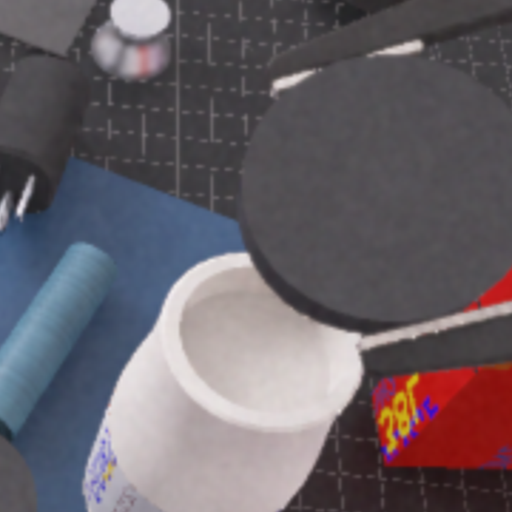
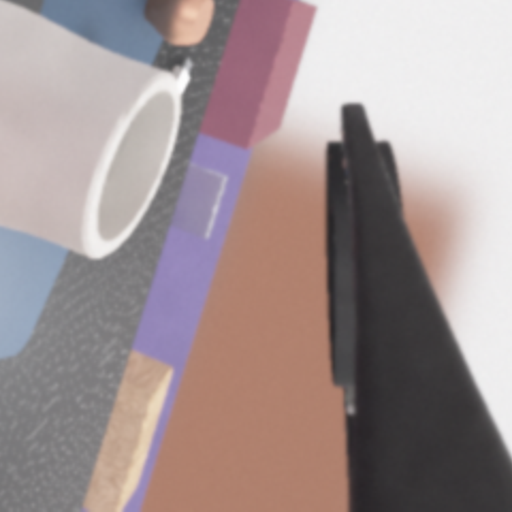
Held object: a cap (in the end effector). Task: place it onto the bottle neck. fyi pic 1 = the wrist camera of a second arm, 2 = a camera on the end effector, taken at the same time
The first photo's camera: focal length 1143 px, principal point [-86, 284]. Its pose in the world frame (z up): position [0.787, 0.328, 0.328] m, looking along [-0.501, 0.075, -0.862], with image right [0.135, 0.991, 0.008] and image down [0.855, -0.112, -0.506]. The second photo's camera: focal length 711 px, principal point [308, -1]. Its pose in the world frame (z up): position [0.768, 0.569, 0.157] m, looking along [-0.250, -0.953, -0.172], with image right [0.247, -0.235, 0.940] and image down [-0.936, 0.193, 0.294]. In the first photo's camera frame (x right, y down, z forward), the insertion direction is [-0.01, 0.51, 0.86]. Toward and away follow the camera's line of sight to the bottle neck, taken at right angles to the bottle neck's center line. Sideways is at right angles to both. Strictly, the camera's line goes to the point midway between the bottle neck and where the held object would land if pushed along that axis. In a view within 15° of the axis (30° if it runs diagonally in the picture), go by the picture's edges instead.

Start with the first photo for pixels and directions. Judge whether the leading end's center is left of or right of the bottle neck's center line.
Right
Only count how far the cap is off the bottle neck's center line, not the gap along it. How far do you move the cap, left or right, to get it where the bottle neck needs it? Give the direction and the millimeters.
5 mm left
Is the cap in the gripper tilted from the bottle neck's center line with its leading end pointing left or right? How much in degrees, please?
Right, 1°
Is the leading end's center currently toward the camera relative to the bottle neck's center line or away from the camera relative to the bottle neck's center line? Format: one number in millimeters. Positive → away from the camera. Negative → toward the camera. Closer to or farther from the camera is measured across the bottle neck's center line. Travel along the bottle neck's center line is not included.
5
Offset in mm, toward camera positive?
-5 mm
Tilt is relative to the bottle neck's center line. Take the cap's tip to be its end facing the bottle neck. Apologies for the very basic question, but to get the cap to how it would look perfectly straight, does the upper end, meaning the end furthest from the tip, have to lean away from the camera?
Yes
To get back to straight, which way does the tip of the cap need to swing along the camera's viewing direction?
Toward the camera
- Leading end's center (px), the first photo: [373, 206]
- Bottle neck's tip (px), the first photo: [262, 337]
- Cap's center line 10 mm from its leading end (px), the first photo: [383, 190]
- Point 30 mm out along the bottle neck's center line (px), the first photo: [302, 267]
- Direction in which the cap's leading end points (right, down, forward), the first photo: [0.21, 0.23, 0.95]
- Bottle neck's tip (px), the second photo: [139, 164]
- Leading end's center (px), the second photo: [329, 257]
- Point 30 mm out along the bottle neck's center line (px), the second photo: [255, 207]
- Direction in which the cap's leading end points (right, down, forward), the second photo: [-1.00, 0.01, -0.01]
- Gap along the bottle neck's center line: 50 mm
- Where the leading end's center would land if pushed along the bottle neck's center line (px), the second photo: [123, 179]
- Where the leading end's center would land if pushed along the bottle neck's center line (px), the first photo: [295, 331]
